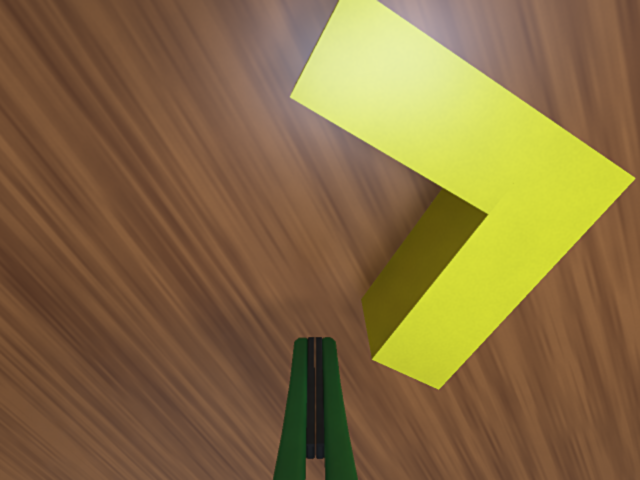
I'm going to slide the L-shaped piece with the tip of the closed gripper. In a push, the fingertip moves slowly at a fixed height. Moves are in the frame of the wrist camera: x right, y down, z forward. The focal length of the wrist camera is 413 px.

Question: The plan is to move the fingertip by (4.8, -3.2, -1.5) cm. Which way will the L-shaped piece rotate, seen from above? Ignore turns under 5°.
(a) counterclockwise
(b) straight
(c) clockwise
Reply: a

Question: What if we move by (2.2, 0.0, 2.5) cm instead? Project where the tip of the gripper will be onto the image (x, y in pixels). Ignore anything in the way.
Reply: (375, 326)

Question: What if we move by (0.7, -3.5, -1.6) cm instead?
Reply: (338, 229)
